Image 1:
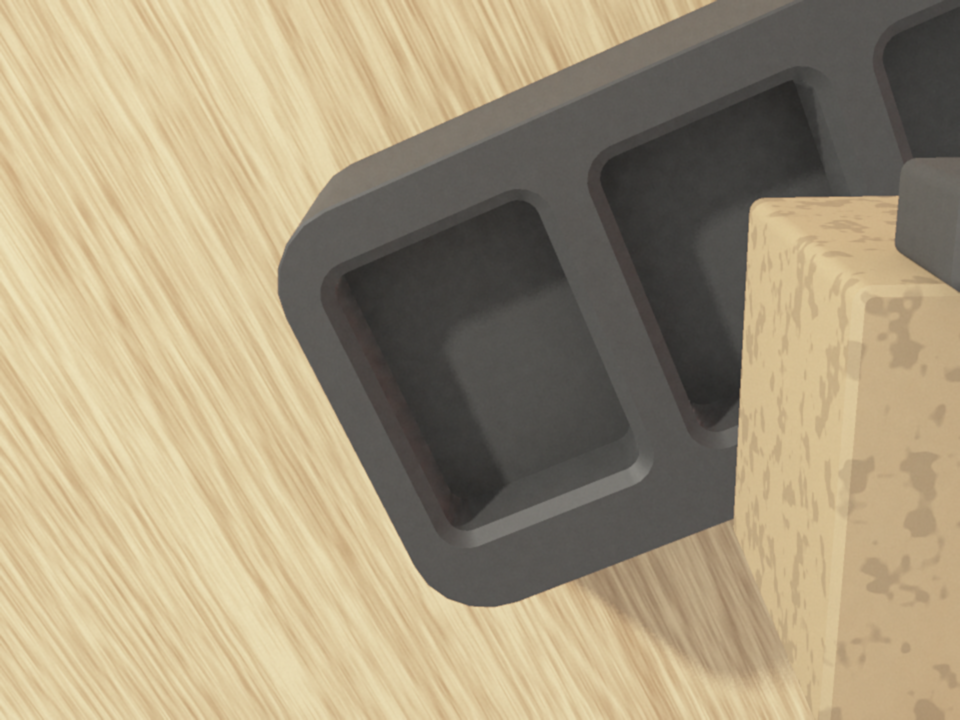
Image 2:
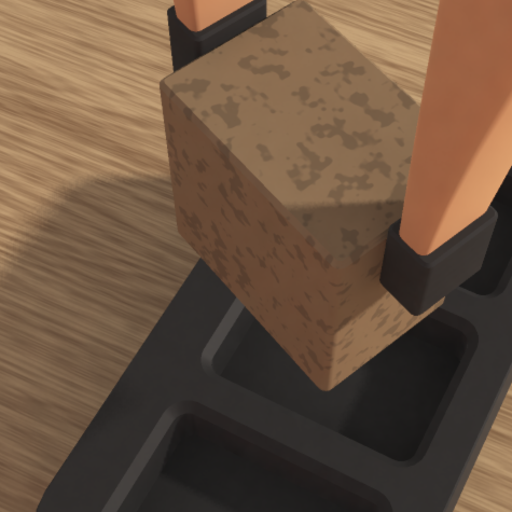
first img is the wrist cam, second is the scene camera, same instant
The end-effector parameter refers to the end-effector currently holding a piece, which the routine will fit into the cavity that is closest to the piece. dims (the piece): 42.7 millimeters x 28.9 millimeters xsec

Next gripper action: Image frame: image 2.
Tilt the piece's back end 2° left, pivoting on its leading end. Roll it 23° counterclockwise, as seen from its back end. Move the piece 6.6 mm right. Then slide it straight in.
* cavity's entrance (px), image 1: (757, 268)
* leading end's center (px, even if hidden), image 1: (861, 372)
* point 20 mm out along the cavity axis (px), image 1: (791, 307)
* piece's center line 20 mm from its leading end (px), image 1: (917, 433)
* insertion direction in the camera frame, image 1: [0.00, -0.33, 0.94]
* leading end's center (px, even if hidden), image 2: (308, 265)
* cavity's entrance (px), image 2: (340, 348)
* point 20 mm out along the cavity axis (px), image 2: (343, 301)
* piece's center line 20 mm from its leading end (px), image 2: (312, 205)
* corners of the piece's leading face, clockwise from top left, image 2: (180, 230), (294, 155), (440, 301), (324, 390)
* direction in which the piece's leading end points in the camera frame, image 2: [-0.04, 0.52, 0.85]
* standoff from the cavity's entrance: 33.7 mm
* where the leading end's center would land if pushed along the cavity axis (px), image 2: (308, 348)
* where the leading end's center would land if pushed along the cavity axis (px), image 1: (790, 295)
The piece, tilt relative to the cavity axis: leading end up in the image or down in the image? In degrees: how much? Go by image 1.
2° down
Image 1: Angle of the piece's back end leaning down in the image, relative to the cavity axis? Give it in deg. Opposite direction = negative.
-2
